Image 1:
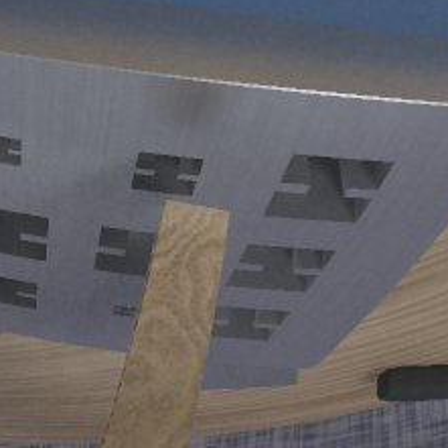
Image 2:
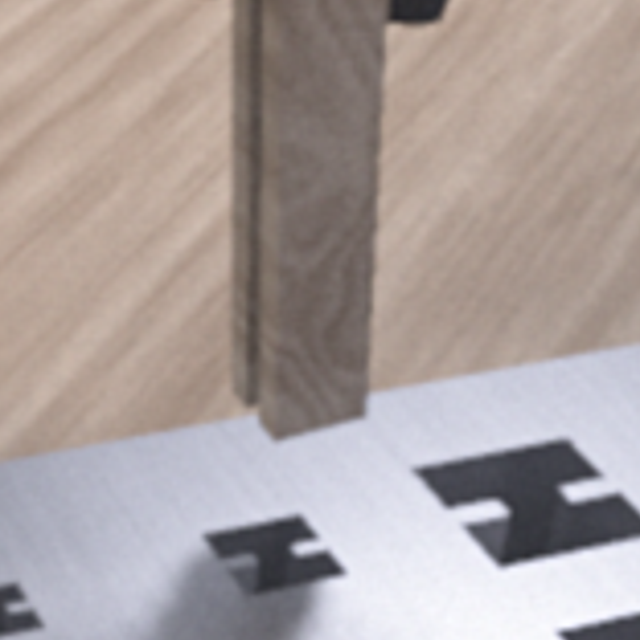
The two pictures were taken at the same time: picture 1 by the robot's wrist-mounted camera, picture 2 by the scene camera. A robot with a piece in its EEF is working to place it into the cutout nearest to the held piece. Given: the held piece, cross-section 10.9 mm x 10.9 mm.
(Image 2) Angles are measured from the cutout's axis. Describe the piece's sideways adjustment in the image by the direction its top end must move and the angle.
Right, 4°
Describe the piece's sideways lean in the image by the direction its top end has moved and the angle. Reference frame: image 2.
Left, 4°
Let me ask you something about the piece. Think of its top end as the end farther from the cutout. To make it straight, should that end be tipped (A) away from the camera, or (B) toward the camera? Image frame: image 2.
A
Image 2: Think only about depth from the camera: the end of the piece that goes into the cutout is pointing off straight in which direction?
Away from the camera
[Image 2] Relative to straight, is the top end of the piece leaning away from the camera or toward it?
It leans 2 degrees toward the camera.
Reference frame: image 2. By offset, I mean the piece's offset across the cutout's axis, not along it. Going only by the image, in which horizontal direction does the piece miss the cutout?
Rightward
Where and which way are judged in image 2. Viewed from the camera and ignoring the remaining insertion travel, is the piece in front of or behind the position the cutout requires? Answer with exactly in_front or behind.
behind
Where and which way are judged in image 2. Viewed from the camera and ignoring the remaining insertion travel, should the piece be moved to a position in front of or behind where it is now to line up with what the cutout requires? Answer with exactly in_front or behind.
in_front
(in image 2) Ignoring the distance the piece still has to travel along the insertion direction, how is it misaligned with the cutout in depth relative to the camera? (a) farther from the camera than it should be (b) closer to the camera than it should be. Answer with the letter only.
a
